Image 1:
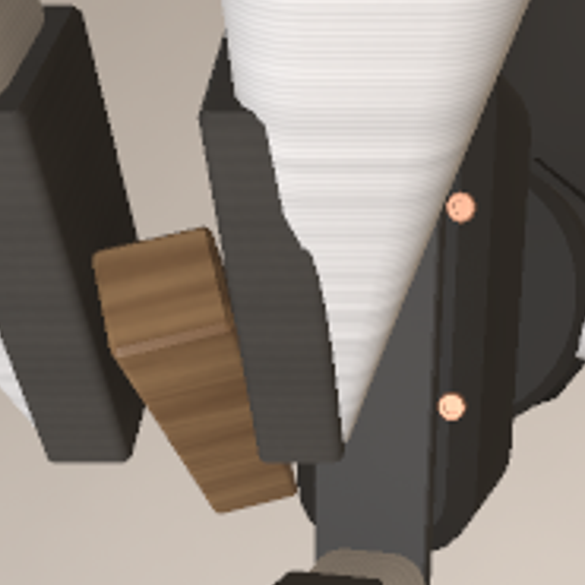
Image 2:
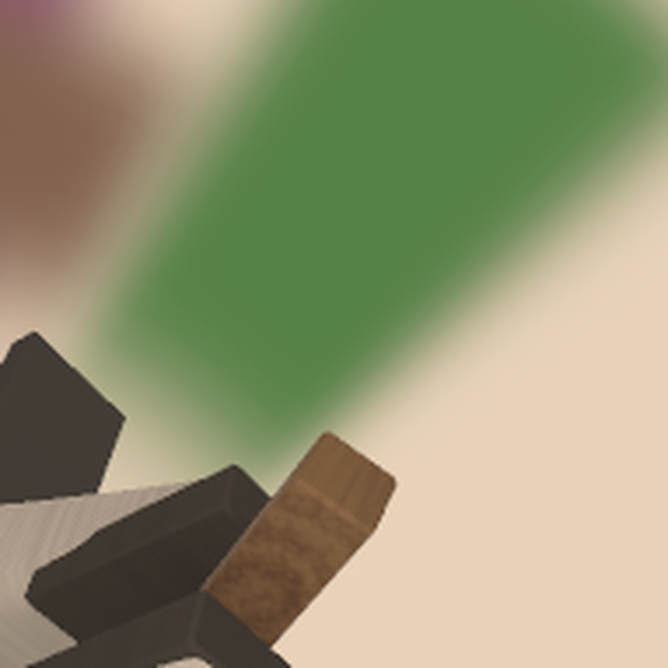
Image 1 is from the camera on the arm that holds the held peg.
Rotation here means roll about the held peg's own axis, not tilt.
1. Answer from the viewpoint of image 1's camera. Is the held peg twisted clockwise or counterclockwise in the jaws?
counterclockwise
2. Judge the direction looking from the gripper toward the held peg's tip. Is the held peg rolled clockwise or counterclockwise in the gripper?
counterclockwise
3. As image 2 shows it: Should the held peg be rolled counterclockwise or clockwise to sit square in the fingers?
counterclockwise
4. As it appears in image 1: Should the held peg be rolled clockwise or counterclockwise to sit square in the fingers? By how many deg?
clockwise, 15.0°
